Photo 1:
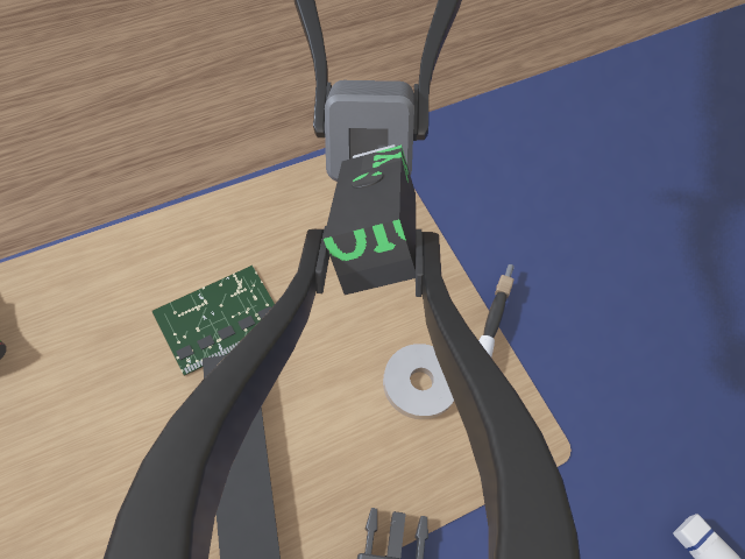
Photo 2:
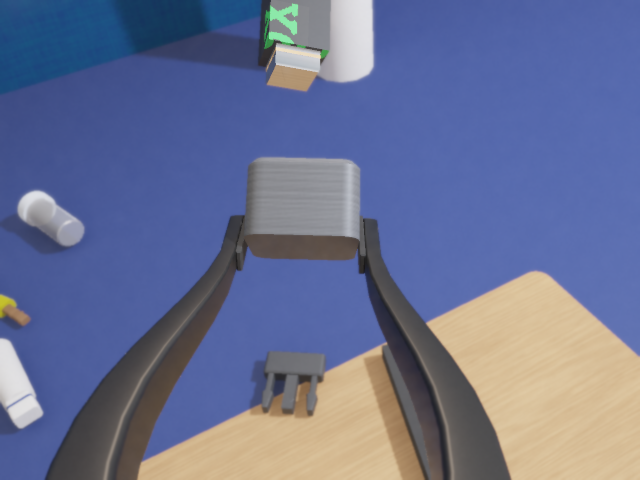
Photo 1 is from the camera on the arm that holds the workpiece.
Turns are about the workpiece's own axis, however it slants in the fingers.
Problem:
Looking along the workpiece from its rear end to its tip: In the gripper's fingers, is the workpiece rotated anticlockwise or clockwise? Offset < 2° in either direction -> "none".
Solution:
anticlockwise
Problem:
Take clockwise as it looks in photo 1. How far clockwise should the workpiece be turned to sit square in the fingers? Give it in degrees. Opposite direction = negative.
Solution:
+17
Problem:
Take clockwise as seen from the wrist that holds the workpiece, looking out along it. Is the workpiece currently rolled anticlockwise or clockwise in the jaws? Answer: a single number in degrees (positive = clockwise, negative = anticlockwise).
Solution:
-17
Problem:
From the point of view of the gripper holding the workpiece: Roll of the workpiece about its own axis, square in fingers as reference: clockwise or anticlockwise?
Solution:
anticlockwise
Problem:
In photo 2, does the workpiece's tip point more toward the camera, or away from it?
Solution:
toward
